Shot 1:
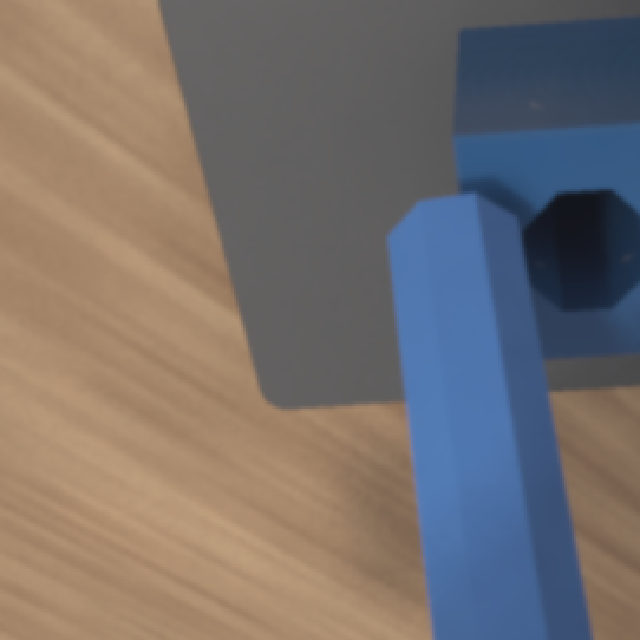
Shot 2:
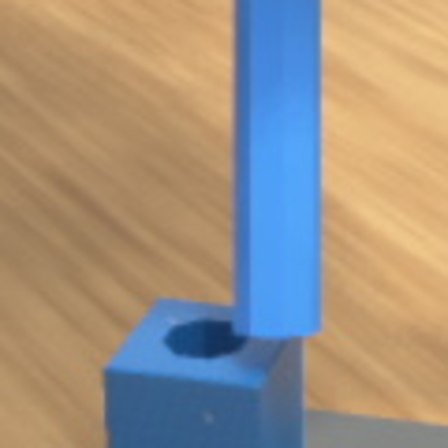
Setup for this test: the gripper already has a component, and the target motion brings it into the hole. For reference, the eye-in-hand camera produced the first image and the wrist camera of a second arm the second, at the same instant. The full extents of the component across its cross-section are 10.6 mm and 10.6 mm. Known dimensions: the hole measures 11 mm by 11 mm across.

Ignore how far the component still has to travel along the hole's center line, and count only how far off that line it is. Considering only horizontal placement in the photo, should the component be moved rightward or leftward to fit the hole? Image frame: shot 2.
It should be moved leftward.
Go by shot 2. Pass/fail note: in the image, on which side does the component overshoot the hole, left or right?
Right
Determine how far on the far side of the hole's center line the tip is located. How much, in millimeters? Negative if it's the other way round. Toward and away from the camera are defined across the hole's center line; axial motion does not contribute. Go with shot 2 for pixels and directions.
-6.6
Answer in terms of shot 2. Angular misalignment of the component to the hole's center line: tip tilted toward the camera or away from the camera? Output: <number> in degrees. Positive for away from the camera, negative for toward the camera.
-21
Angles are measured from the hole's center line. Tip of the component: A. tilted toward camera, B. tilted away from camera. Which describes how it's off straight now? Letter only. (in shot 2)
A
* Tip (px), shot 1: (455, 246)
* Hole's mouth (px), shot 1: (586, 252)
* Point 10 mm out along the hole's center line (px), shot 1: (594, 309)
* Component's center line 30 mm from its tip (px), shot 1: (501, 559)
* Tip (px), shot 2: (277, 331)
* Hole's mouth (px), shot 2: (206, 338)
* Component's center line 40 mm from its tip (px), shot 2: (277, 32)
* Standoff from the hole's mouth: 4.3 mm
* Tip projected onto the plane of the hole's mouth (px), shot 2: (277, 359)
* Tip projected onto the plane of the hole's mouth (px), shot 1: (456, 223)
